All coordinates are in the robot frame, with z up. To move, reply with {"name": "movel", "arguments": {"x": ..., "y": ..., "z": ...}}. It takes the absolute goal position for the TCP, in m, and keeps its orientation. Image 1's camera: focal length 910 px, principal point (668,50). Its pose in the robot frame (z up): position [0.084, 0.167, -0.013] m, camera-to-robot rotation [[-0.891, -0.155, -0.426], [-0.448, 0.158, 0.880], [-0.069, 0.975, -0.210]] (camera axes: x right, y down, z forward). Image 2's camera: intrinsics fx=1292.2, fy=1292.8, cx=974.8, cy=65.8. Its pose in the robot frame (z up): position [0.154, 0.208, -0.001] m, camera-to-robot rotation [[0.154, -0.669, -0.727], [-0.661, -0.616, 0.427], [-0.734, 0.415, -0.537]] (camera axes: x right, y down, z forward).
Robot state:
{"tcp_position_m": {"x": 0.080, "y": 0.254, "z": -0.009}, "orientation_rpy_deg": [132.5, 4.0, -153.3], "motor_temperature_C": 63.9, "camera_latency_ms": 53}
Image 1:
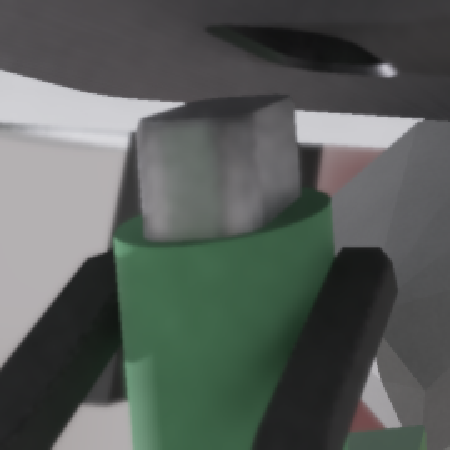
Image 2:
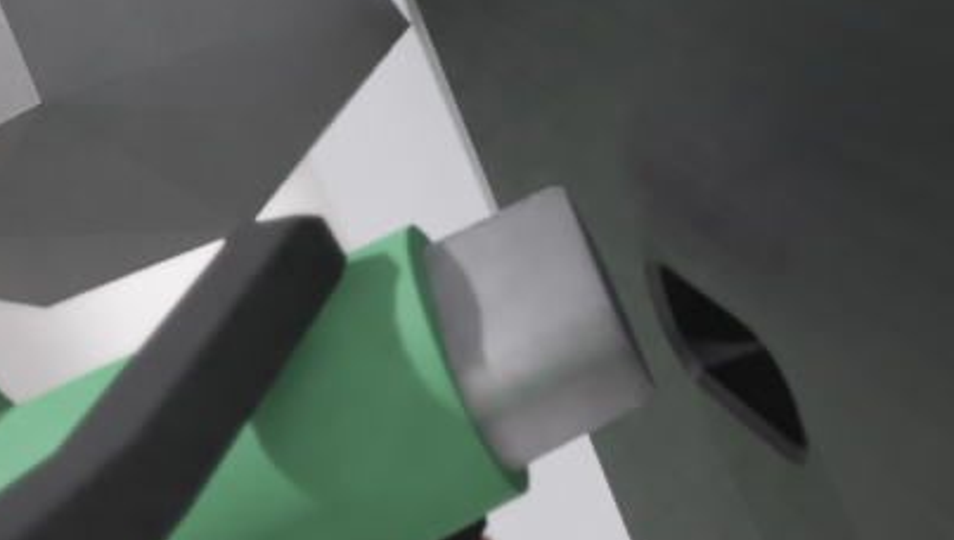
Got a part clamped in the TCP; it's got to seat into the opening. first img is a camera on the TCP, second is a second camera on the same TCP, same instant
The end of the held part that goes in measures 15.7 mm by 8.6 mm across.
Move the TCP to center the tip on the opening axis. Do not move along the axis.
{"name": "movel", "arguments": {"x": 0.074, "y": 0.248, "z": -0.009}}

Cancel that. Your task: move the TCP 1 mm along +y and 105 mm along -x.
{"name": "movel", "arguments": {"x": -0.025, "y": 0.255, "z": -0.009}}

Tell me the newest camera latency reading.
53 ms
